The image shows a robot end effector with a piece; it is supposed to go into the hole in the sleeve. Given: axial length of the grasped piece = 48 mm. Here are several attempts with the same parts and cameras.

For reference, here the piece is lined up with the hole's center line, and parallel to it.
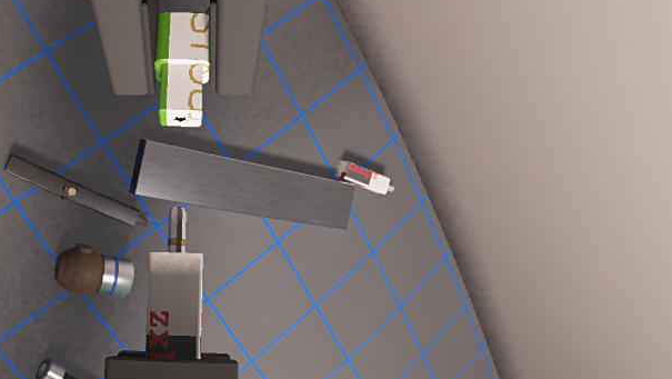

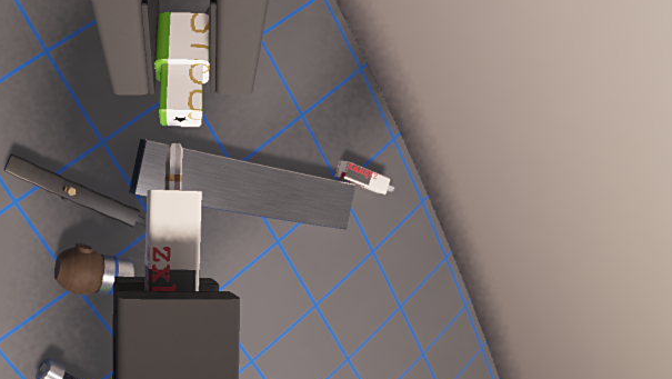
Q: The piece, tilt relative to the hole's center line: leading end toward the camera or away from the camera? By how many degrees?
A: 12° toward
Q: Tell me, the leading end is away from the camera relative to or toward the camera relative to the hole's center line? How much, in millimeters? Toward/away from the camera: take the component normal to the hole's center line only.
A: 0.1 mm away

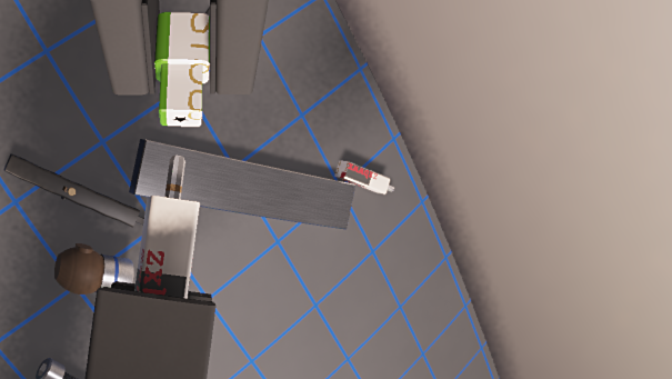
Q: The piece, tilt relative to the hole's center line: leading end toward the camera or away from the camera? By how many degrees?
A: 7° toward
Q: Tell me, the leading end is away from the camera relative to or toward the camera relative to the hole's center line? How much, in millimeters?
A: 6.8 mm away

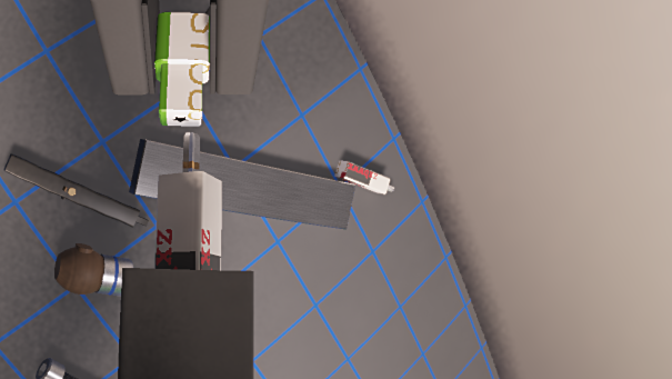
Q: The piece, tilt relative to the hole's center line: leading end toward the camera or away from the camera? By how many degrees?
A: 0°
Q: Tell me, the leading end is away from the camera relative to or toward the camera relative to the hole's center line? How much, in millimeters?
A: 1.0 mm away

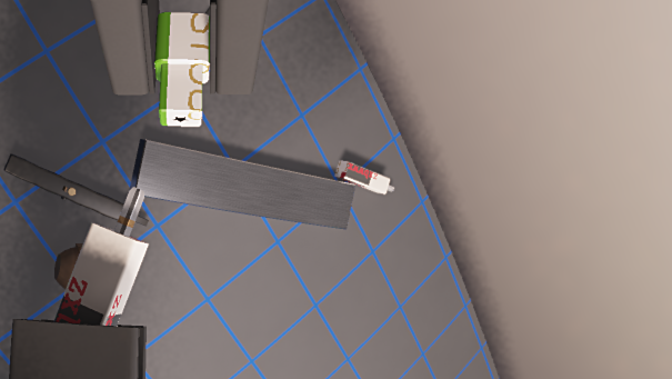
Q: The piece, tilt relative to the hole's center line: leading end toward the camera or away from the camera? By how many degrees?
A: 9° toward
